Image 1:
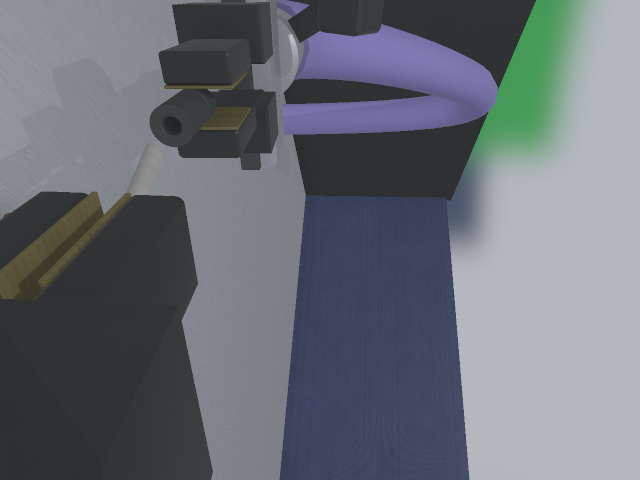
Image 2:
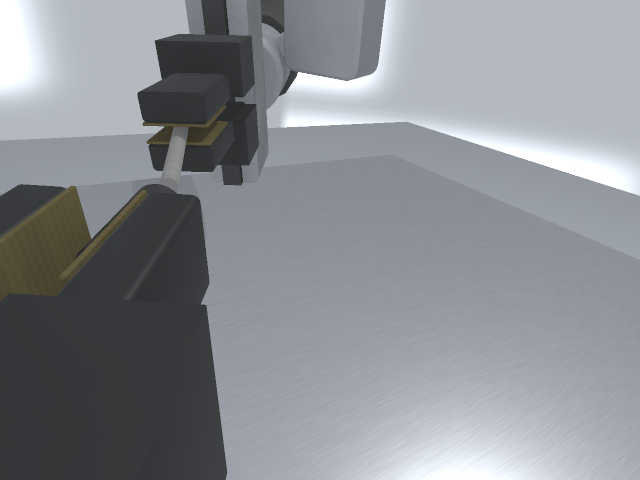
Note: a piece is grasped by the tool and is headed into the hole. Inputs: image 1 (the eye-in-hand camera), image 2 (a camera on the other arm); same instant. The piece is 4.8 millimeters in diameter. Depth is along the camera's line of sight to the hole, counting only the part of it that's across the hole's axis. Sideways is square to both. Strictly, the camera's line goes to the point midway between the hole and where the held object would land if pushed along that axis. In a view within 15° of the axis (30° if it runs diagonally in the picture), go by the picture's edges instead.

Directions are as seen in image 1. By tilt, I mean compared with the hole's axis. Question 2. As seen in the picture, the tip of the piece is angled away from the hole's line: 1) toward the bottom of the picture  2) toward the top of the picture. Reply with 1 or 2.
2
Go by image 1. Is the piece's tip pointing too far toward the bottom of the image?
No
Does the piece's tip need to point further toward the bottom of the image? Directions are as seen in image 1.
Yes
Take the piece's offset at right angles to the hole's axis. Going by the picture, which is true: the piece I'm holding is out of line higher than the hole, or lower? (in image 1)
lower
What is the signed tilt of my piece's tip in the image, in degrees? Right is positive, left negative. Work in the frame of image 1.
-6.5°
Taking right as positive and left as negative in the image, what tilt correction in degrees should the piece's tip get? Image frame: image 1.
6.5°
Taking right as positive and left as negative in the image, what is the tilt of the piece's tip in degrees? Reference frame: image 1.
-6.5°
